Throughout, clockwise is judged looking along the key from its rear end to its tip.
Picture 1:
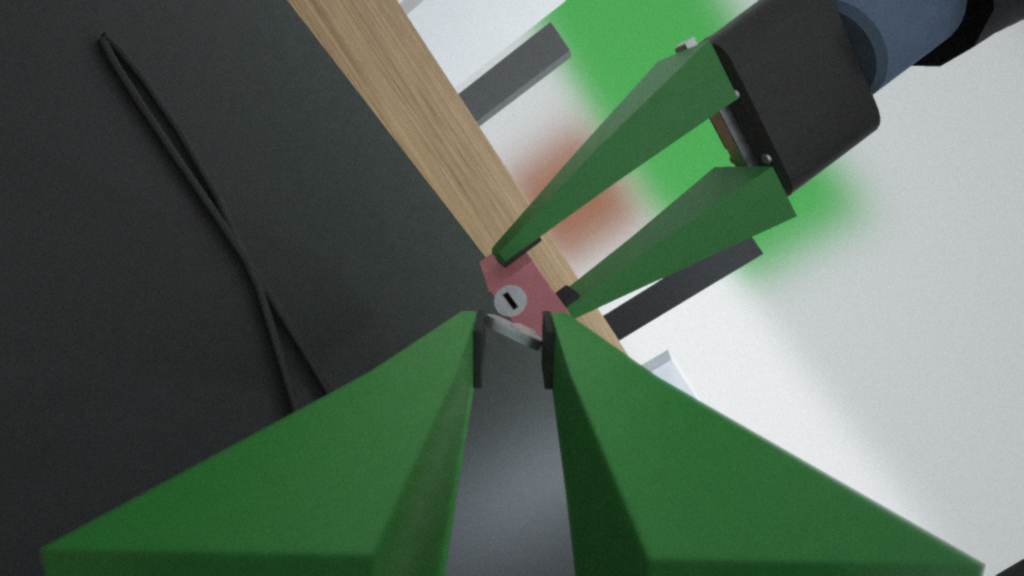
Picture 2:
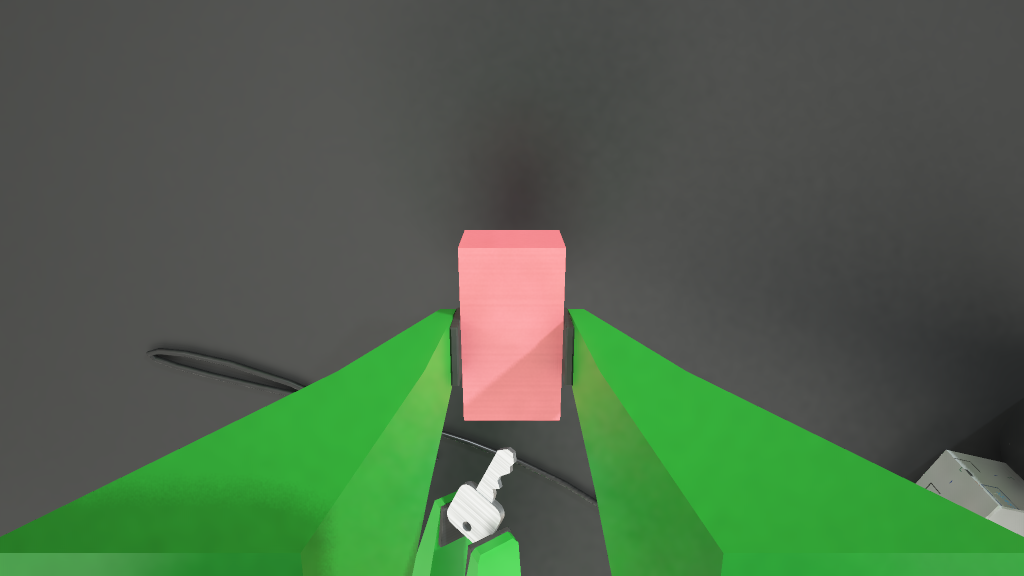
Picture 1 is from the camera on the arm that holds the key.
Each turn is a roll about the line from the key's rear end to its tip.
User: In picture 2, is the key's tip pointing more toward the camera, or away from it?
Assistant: Toward
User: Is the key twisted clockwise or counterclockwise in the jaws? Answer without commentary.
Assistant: Clockwise
